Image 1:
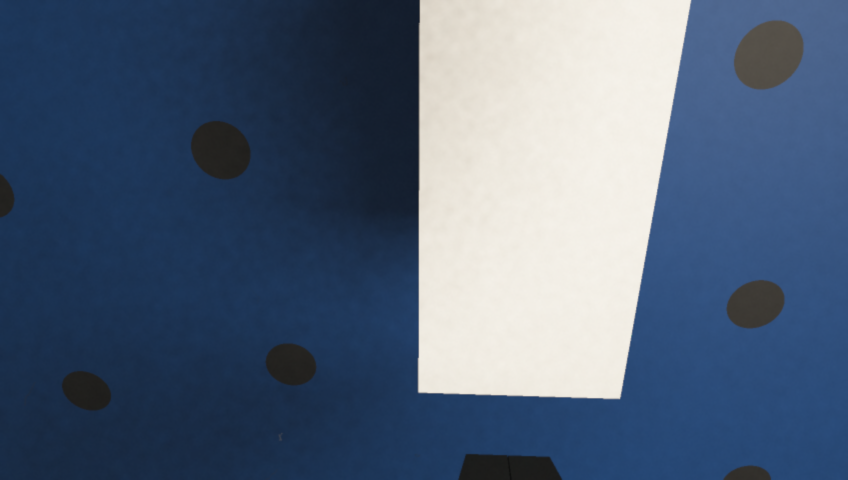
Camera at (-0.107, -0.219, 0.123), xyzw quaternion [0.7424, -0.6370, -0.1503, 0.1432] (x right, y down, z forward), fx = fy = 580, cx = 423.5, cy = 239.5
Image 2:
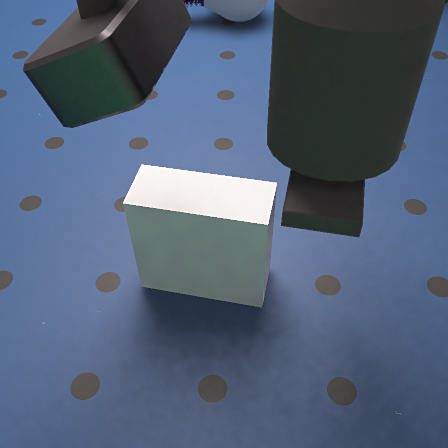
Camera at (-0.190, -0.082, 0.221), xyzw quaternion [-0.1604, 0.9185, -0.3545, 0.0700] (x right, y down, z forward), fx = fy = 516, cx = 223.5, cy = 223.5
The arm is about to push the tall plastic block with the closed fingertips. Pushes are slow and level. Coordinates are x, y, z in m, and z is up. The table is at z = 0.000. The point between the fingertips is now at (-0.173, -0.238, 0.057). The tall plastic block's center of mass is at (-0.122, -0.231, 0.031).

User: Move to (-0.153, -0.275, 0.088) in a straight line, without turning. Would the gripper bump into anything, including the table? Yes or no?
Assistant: No
